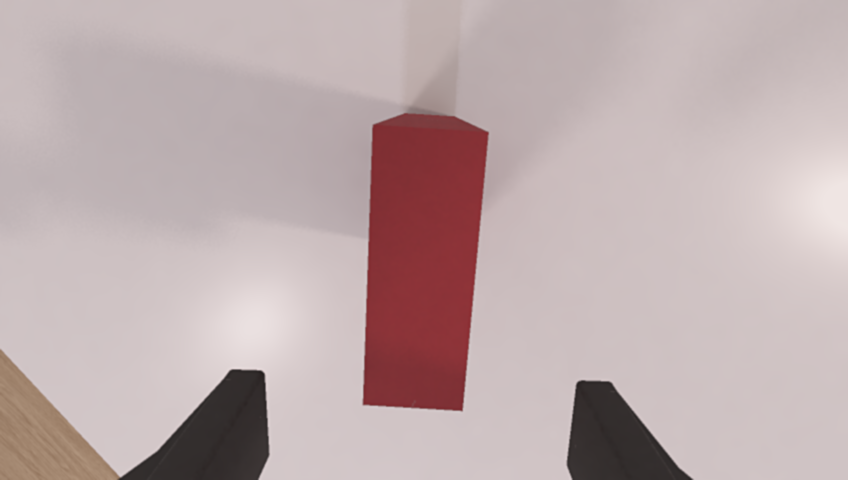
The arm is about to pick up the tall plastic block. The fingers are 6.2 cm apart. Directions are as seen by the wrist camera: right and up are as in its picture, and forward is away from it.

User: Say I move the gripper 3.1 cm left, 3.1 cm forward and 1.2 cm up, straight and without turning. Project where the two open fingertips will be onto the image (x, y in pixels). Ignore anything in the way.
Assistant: (186, 331) and (420, 338)

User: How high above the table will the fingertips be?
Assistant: 7.7 cm

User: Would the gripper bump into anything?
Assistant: Yes

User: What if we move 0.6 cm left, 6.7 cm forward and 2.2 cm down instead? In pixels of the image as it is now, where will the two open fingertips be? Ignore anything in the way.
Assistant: (311, 411) and (494, 417)

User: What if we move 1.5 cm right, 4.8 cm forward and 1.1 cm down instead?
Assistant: (366, 396) and (572, 402)

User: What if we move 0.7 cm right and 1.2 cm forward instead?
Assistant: (316, 396) and (587, 405)

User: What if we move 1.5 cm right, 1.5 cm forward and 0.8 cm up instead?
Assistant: (352, 356) and (616, 365)

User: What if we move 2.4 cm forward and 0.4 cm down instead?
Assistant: (297, 396) and (542, 404)

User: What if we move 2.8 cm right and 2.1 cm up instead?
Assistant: (402, 314) and (704, 323)

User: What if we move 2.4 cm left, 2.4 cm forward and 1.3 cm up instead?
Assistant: (202, 329) and (446, 337)

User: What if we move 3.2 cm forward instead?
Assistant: (304, 373) and (536, 381)
